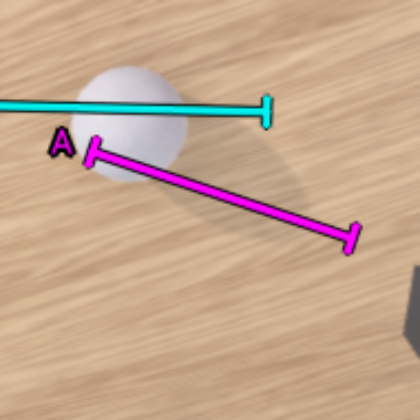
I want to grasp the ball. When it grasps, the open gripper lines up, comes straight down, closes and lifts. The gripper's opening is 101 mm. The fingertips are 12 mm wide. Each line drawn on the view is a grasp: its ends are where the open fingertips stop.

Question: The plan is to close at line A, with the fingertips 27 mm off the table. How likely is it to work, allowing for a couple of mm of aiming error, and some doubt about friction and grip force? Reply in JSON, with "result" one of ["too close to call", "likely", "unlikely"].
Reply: {"result": "unlikely"}
